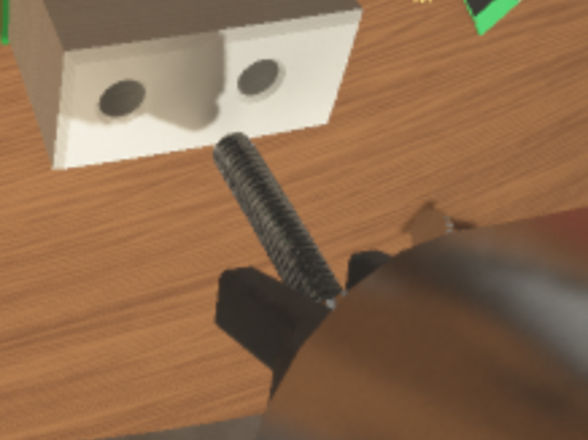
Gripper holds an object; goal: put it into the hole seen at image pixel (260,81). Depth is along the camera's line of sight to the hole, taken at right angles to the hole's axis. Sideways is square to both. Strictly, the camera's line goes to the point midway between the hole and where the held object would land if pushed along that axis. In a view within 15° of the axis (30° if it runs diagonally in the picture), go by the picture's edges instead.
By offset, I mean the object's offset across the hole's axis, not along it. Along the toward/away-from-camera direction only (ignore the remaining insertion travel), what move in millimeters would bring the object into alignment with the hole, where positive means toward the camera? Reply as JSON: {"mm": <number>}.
{"mm": 2}
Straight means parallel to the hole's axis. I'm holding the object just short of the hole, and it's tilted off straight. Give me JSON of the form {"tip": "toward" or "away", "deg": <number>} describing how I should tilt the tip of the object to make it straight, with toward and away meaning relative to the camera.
{"tip": "toward", "deg": 6}
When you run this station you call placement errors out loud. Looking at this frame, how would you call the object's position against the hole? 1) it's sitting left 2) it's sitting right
1
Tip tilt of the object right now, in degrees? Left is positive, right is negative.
+4°
